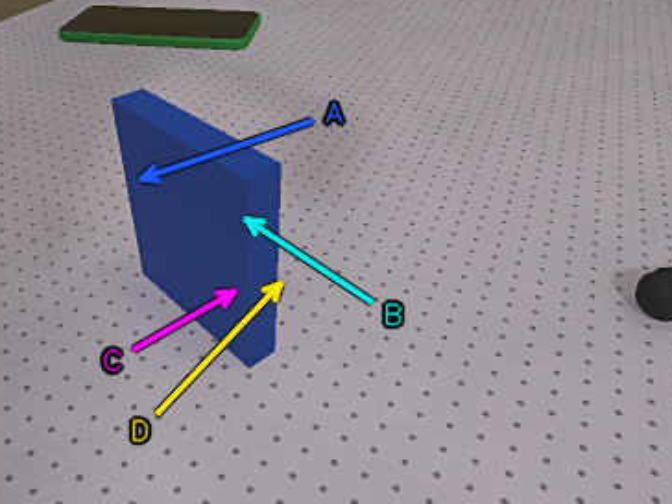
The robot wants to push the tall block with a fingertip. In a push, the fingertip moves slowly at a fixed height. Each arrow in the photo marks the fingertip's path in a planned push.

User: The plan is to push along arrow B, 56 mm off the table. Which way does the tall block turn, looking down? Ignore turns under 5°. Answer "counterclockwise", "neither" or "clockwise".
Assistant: neither
